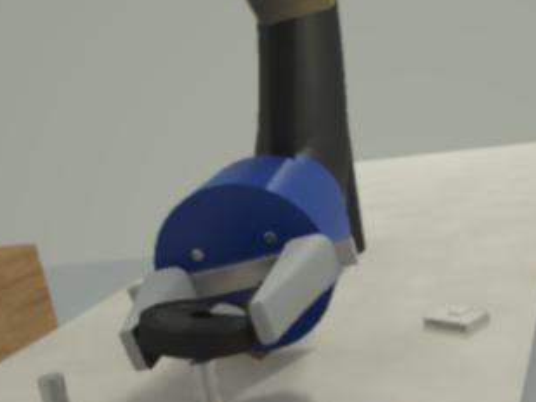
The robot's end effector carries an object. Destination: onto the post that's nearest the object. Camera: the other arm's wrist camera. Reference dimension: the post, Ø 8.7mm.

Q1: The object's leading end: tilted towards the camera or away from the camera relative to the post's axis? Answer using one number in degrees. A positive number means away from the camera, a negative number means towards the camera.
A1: 6

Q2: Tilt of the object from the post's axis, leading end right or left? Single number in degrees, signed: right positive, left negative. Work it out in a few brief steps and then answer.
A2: Leading end at (201, 339)
10 mm back along its center line: (201, 313)
If it were straight, that would be at (196, 313)
The difference has a component of 4.9 px right
At about 2.84 px/mm, that's 4.9 / 2.84 = 1.7 mm
Its rear end leans asin(1.7 / 10) = 10° that way, so its leading end points left
Answer: -10

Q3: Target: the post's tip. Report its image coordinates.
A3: (201, 361)

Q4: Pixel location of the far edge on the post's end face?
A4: (200, 358)

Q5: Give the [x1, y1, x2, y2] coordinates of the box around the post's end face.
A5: [188, 357, 213, 364]

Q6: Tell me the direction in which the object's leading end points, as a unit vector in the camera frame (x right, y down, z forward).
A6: [-0.09, 0.97, 0.24]

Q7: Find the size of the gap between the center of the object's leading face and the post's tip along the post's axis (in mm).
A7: 6.7 mm

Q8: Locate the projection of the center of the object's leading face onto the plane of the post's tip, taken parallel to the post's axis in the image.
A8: (204, 356)
